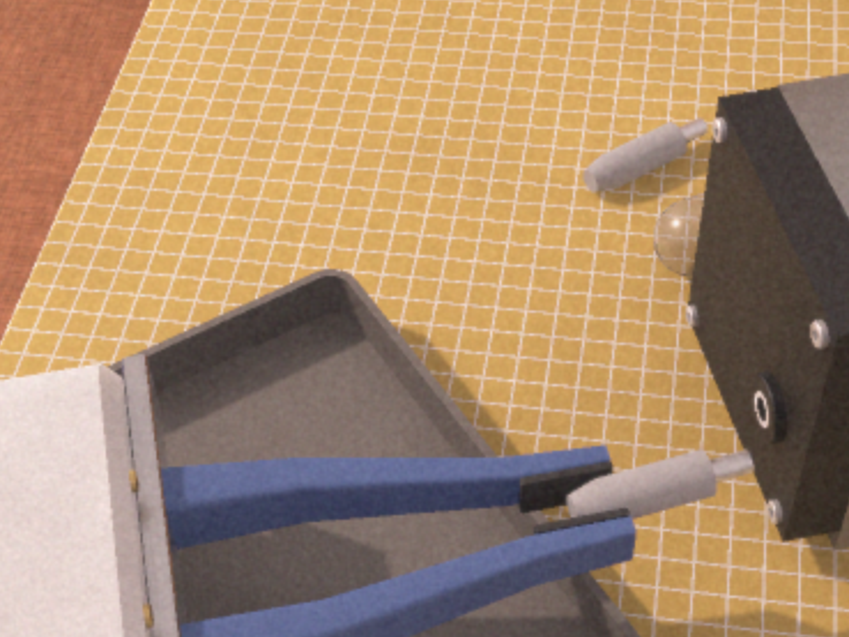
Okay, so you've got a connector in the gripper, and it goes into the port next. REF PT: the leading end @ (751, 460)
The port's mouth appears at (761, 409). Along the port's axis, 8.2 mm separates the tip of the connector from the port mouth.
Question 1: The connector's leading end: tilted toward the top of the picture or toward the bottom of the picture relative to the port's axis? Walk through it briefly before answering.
Leading end at (751, 460)
30 mm back along its center line: (628, 495)
If it were straight, that would be at (624, 485)
The difference has a component of 10.4 px toward the bottom of the picture
At about 4.46 px/mm, that's 10.4 / 4.46 = 2.3 mm
Its tail end leans asin(2.3 / 30) = 4° that way, so its leading end points toward the top of the picture
Answer: up

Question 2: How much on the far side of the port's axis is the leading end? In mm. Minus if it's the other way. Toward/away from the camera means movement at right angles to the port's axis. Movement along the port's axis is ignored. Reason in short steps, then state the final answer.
Leading end at (751, 460), port at (761, 409)
Gap along the axis ≈ 8.2 mm
Pushed straight in, it lands at (785, 453)
Its miss has a component of 14.2 px to the near side
Scale that way ≈ 1.36 px/mm
Offset = 14.2 / 1.36 = 10.4 mm
Answer: -10.4

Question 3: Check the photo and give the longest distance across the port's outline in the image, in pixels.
27

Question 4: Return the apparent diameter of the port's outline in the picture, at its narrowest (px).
8

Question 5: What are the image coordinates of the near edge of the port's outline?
(765, 408)

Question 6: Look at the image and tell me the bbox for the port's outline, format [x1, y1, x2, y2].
[757, 396, 766, 422]

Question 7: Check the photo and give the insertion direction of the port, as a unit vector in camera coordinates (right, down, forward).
[0.98, -0.18, 0.11]
